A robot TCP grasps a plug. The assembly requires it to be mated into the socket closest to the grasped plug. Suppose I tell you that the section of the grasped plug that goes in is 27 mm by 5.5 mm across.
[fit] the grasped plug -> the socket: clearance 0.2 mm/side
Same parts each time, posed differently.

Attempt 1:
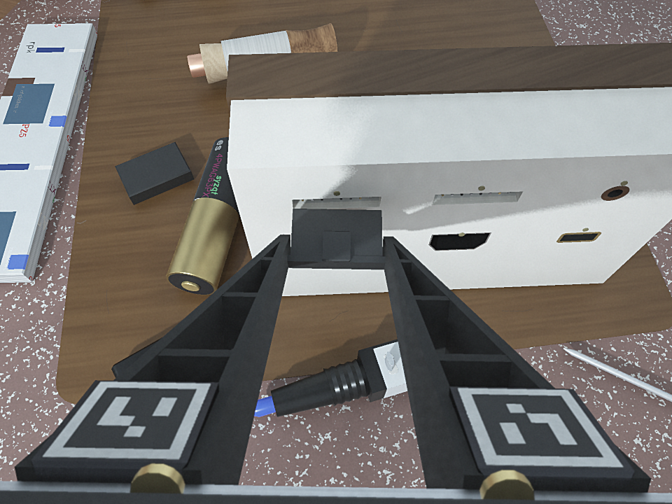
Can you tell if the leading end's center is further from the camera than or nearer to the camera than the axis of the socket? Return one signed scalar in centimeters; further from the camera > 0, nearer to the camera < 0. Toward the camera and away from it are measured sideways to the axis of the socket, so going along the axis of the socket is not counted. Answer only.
+0.01
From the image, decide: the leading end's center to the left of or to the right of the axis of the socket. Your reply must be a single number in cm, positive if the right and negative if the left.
0.00
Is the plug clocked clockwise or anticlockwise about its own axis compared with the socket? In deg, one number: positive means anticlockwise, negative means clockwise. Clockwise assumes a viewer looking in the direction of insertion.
0
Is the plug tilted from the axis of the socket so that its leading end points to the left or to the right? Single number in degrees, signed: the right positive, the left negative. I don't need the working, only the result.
+4
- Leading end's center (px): (337, 212)
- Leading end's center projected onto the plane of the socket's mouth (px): (336, 203)
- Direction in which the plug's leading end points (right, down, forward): [0.02, -0.93, 0.37]

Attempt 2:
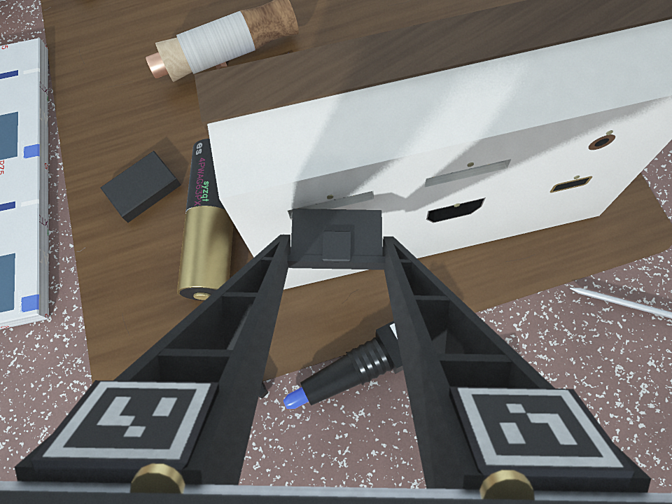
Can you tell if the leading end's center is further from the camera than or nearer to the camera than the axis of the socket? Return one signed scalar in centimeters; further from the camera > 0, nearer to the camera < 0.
-0.15
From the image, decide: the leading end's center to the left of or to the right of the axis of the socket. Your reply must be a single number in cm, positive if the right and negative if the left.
+0.12
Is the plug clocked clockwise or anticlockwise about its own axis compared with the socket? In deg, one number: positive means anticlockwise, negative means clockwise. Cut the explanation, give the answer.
-4
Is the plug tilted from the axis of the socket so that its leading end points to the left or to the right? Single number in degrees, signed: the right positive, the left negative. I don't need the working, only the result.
+14
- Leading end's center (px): (337, 212)
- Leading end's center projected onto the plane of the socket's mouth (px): (334, 201)
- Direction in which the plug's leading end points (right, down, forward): [0.02, -0.93, 0.37]
